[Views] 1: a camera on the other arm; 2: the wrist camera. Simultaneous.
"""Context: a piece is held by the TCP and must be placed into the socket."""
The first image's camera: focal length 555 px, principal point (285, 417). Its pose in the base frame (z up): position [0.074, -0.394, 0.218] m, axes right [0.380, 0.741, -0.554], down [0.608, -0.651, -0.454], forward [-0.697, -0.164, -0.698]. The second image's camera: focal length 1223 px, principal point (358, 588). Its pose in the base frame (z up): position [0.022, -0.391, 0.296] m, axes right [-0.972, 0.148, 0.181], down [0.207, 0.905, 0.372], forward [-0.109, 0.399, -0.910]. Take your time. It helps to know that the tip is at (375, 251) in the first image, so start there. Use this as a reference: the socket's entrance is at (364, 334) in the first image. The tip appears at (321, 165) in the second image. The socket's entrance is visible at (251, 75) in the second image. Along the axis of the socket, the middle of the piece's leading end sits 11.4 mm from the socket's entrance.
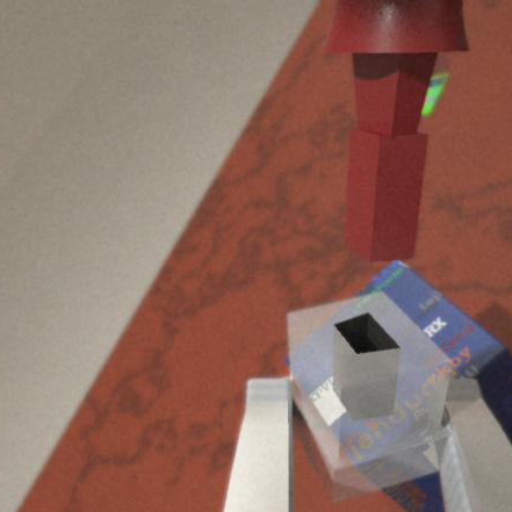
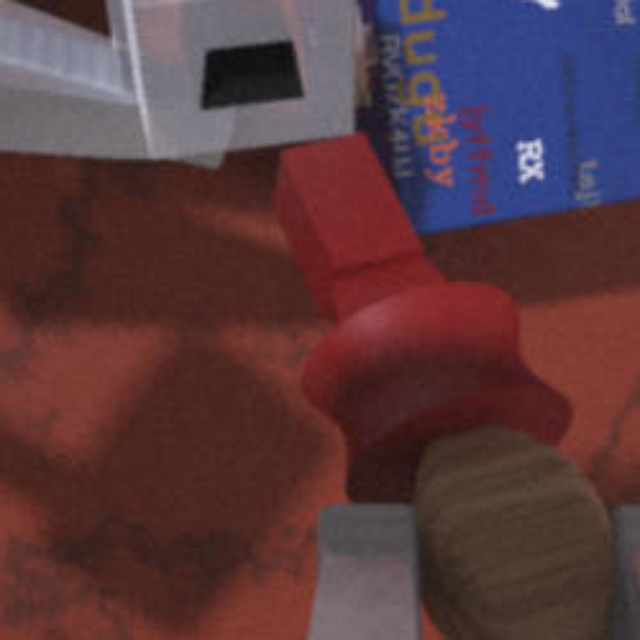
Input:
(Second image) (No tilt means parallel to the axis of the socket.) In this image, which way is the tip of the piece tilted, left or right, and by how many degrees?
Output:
Left, 5 degrees

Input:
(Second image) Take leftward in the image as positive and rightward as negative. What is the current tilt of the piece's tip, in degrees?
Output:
5°
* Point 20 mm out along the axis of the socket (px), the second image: (289, 195)

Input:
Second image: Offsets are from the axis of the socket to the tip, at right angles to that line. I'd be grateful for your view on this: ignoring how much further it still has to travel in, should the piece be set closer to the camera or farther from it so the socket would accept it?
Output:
closer

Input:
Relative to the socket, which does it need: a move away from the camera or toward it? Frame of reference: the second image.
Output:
toward

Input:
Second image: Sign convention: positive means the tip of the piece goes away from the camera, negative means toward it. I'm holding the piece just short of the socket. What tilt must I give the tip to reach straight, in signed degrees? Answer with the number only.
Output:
6

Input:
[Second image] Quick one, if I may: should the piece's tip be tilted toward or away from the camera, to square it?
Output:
Away
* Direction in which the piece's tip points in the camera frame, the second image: [-0.34, -0.83, 0.44]

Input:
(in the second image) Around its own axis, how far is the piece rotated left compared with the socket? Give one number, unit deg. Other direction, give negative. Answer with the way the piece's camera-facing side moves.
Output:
1

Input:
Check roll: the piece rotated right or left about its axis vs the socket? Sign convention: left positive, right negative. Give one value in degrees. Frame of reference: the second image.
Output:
1

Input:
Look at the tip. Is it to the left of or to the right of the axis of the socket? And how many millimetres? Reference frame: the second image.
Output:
4.0 mm right

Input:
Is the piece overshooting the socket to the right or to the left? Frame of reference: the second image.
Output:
right
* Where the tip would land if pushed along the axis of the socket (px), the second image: (298, 100)
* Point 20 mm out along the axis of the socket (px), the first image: (371, 213)
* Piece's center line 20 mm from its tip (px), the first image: (387, 107)
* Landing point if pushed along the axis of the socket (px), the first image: (371, 313)
